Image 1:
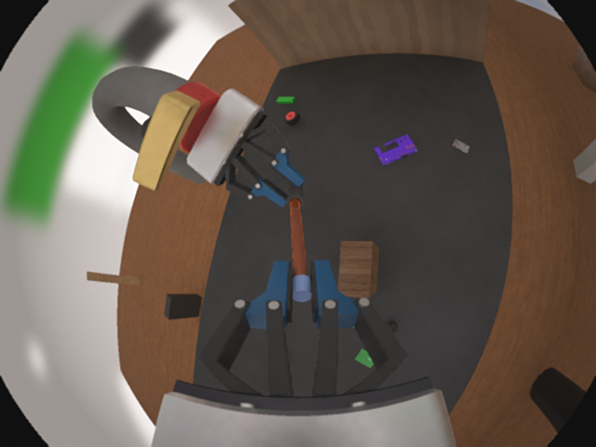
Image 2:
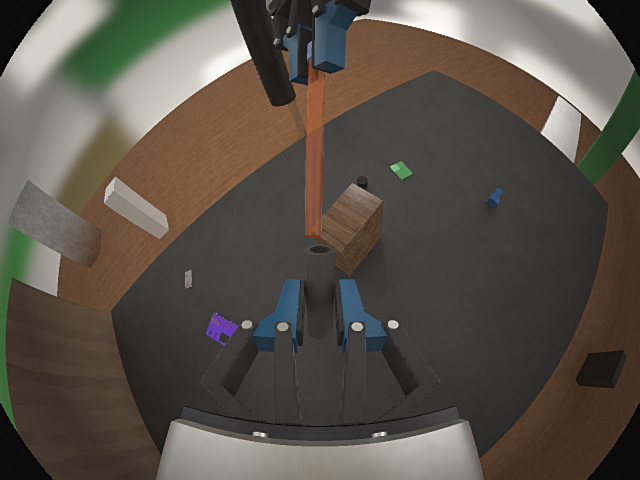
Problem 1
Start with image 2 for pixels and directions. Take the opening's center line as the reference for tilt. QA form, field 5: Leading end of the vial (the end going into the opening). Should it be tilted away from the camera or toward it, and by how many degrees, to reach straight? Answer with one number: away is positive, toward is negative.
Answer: 5°

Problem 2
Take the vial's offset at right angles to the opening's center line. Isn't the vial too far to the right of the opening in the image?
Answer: No

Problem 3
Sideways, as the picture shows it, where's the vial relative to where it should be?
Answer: Too far left

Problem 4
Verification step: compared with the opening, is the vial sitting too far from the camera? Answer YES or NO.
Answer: NO
